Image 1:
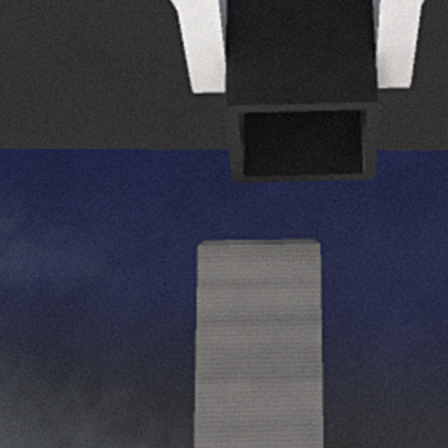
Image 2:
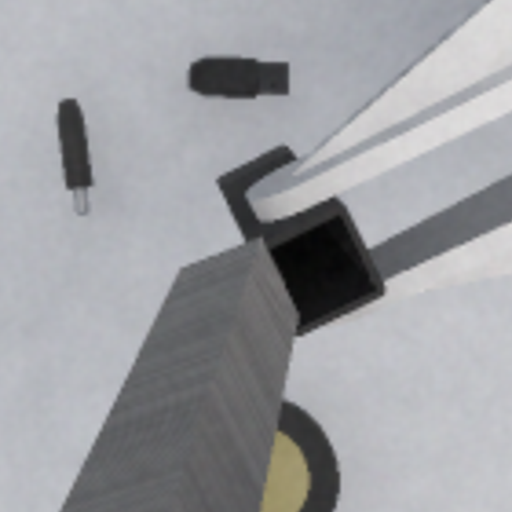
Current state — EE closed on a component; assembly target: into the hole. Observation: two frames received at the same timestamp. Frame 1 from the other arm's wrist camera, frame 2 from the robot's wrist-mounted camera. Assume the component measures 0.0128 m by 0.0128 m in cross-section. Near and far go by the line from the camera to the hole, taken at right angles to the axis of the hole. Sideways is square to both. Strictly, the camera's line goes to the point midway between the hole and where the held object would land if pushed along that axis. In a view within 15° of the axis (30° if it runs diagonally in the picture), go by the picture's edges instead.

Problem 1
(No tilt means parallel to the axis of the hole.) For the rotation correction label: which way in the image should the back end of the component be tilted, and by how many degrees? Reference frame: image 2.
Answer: Right, 14°

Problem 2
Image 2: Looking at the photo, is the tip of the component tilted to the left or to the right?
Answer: To the right.

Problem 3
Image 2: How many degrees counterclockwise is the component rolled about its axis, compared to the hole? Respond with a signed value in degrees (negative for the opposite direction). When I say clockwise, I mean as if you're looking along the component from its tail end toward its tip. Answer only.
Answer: -1
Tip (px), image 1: [260, 251]
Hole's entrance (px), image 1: [303, 144]
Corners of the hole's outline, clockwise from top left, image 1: [237, 112], [366, 109], [363, 173], [243, 177]
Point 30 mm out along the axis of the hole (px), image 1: [309, 423]
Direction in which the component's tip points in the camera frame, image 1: [-0.02, -0.93, 0.37]
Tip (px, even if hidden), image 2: [240, 289]
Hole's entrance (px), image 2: [319, 271]
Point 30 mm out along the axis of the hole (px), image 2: [362, 336]
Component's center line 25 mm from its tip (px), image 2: [214, 364]
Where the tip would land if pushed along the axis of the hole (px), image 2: [235, 277]
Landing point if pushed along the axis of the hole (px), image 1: [260, 198]
